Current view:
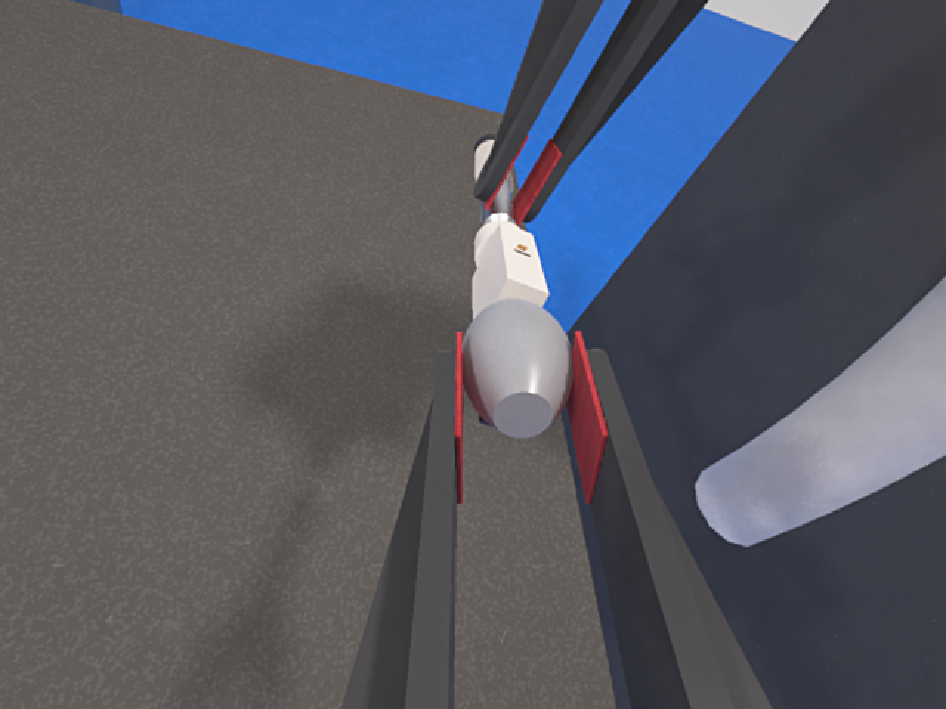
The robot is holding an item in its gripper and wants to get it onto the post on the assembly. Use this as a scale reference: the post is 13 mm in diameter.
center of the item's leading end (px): (499, 243)
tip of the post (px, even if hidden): (499, 231)
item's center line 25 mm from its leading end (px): (503, 274)
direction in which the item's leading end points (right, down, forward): [0.01, -0.55, 0.84]
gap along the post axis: 12.9 mm
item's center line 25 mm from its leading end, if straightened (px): (503, 282)
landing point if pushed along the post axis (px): (497, 226)

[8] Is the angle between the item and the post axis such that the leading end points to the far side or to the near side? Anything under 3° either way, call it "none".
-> far side

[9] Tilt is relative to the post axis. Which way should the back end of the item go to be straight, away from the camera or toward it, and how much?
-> Away from the camera, 6 degrees.

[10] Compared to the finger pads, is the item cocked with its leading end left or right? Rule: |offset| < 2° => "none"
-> none

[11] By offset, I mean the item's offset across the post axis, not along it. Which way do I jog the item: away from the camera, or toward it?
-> away
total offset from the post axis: 2.3 mm
